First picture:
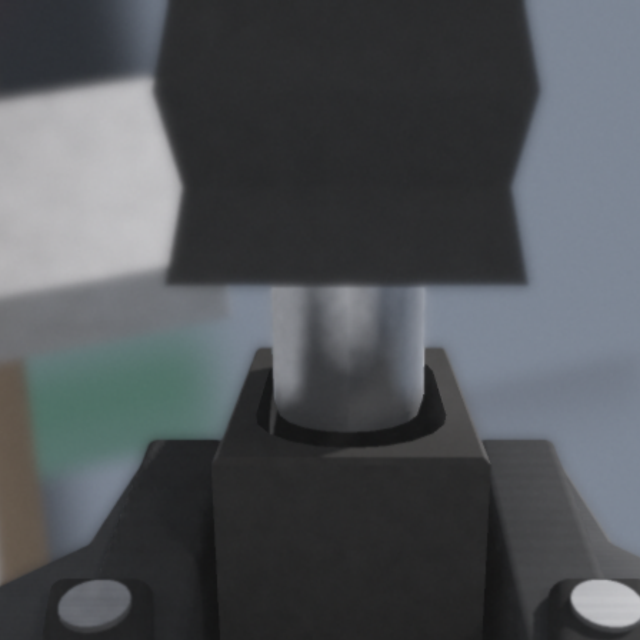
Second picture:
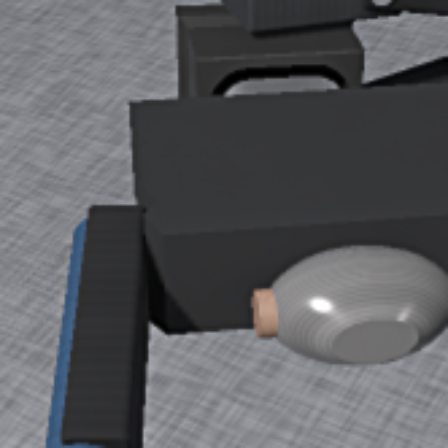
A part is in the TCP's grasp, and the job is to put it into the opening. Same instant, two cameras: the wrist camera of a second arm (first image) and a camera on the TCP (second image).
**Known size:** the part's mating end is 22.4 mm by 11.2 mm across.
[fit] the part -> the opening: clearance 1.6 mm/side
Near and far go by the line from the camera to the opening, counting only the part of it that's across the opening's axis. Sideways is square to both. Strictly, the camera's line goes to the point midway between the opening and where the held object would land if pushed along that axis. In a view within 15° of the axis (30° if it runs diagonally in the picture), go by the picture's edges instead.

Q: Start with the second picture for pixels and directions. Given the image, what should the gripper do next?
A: It's lined up and straight, so slide it straight in.

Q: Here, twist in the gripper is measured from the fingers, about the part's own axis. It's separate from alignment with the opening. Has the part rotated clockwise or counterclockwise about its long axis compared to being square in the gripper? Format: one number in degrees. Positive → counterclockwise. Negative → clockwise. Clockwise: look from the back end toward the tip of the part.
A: 0
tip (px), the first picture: (348, 386)
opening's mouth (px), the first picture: (351, 391)
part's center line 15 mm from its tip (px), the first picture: (348, 197)
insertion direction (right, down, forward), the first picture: [0.00, 0.95, 0.32]
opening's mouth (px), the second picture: (280, 103)
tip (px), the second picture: (280, 105)
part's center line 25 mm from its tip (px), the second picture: (307, 172)
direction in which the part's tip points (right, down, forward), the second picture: [-0.13, -0.55, 0.82]
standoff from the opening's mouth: 0 mm
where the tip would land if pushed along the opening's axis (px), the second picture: (280, 104)
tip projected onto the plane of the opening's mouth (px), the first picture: (348, 391)
